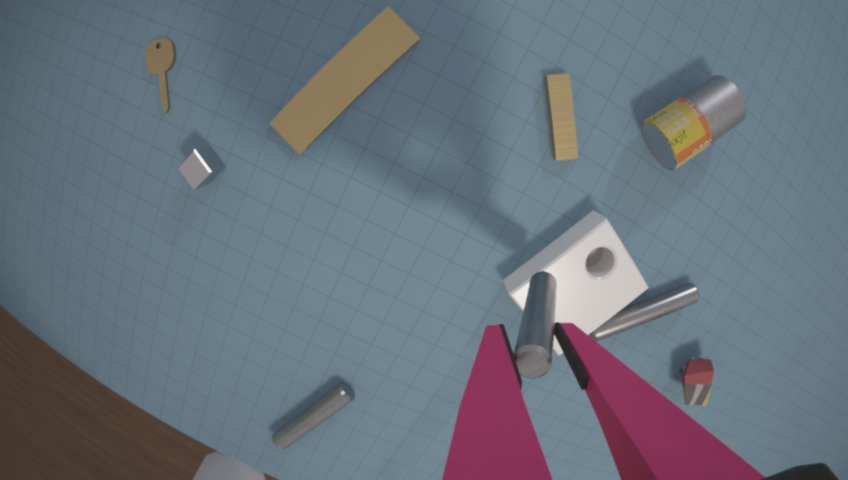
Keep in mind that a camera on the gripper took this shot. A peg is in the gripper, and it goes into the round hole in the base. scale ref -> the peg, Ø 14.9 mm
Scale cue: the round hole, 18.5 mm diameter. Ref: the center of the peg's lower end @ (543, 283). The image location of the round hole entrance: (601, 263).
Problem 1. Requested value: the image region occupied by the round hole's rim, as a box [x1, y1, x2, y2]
[586, 247, 615, 278]
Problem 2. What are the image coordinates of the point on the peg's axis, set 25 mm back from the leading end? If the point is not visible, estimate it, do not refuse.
(540, 302)
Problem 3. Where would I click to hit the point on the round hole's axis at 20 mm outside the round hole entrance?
(614, 275)
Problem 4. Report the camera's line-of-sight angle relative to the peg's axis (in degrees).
22
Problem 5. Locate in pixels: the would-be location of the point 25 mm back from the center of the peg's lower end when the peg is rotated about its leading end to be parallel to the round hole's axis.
(556, 302)
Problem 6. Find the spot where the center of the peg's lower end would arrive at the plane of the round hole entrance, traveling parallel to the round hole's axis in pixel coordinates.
(538, 275)
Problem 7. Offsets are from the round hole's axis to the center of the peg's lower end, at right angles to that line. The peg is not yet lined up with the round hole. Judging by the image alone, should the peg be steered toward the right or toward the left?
Toward the right
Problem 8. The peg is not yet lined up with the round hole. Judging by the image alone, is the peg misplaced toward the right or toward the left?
Toward the left
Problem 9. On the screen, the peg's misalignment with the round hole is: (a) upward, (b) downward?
(b) downward
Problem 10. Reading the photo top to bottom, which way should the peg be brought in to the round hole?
Toward the top
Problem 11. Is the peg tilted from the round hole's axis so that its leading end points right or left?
Right
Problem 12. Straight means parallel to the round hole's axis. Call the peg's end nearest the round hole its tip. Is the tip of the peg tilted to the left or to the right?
The tip is tilted to the right.
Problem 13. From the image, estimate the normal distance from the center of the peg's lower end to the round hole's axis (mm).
38
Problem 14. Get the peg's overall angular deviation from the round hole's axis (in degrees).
17
